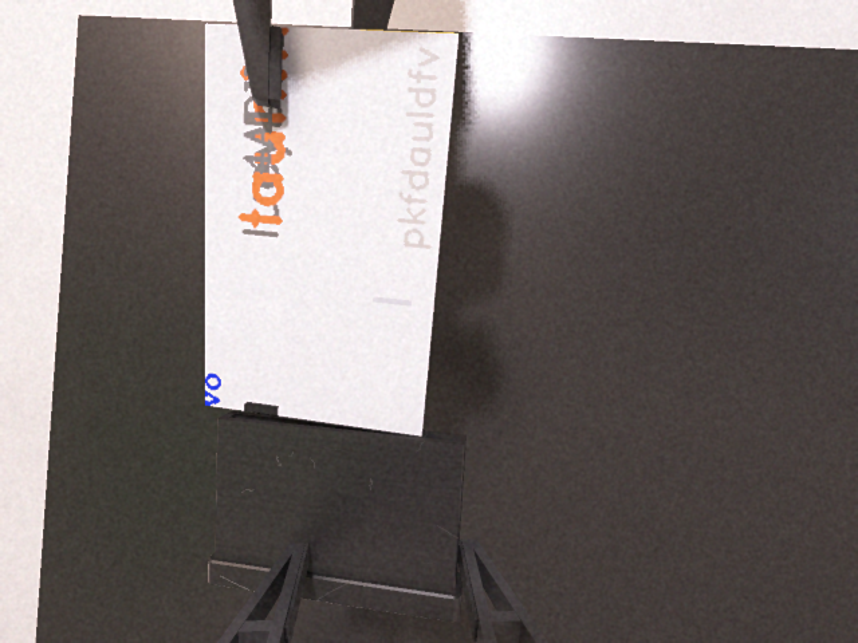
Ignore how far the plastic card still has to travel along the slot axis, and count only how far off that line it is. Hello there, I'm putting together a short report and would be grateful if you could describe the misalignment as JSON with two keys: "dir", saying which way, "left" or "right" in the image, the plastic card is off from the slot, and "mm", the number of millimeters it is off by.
{"dir": "left", "mm": 7}
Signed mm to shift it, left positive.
-7 mm
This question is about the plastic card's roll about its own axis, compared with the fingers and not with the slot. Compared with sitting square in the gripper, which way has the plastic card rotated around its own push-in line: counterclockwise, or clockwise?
It has rotated clockwise, by 23 degrees.
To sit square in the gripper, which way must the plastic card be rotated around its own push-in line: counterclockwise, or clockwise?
It must be rotated counterclockwise, by 23 degrees.
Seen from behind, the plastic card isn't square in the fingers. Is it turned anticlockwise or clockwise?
clockwise
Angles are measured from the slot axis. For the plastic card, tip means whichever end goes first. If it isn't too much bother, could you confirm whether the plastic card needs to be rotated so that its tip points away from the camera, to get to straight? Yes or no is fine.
No
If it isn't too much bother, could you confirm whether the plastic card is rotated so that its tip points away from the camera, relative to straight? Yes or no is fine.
Yes
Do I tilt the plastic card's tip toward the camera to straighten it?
Yes.
